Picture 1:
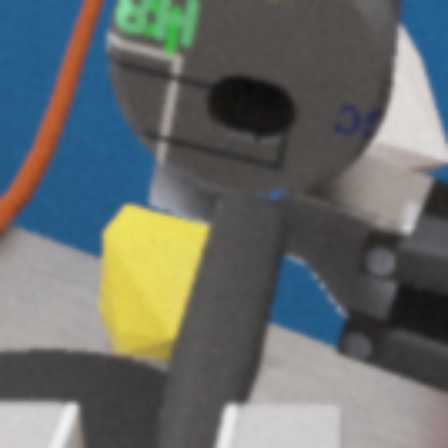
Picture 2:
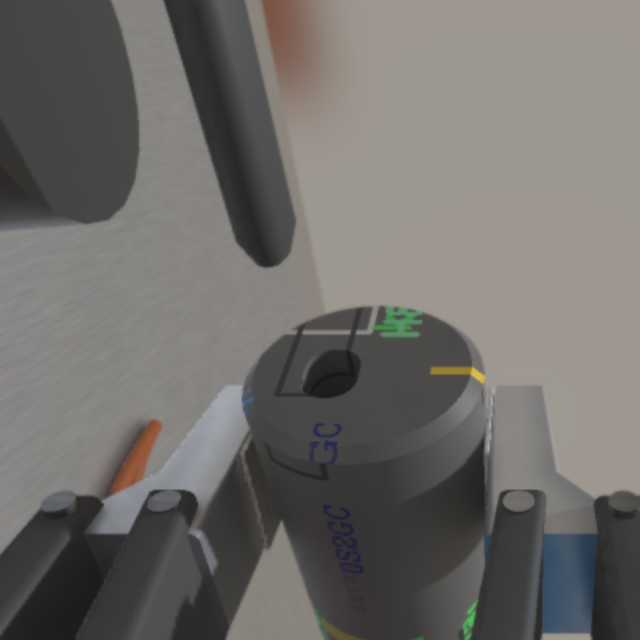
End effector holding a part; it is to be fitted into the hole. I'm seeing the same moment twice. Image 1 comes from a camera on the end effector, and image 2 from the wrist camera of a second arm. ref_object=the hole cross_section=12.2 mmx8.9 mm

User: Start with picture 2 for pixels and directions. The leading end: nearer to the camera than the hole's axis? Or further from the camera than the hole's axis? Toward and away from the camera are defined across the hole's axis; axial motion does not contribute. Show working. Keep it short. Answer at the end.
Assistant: Picture 2: leading end at (273, 256), hole at (331, 373)
Picture 1: leading end at (254, 208), hole at (251, 109)
Let g be the gap along the axis, d the offset away from picture 2's camera, and s the offset to the right in picture 2
s ≈ -4.0 mm
In picture 2 it looks 16.9 mm out along the axis: 0.78 g + 0.62 d + 0.01 s = 16.9
In picture 1 it looks 3.8 mm across the axis (right is positive): -0.91 d - 0.41 s = 3.8
Solving: g = 23.6 mm, d = -2.4 mm
Answer: nearer
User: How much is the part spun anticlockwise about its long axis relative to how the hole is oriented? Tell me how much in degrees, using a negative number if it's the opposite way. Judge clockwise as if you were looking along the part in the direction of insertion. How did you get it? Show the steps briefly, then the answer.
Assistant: Across its leading end, its midline runs from (260, 254) to (286, 257)
Matched to the hole, that would run from (259, 256) to (287, 256)
So it's rolled about 12° clockwise
Answer: -12
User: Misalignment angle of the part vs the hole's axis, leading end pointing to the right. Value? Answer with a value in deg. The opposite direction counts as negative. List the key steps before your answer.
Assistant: Leading end at (273, 256)
20 mm back along its center line: (233, 106)
If it were straight, that would be at (233, 106)
The difference has a component of 0.0 px to the left
At about 8.95 px/mm, that's 0.0 / 8.95 = 0.0 mm
Its tail end leans asin(0.0 / 20) = 0° that way
Answer: 0
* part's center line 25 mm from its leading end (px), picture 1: (230, 303)
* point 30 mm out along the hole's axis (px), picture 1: (223, 202)
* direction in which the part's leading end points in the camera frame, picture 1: [0.01, -0.56, 0.83]
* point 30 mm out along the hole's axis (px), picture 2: (291, 199)
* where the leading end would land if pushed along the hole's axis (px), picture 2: (308, 387)
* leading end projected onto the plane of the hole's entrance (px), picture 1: (272, 135)
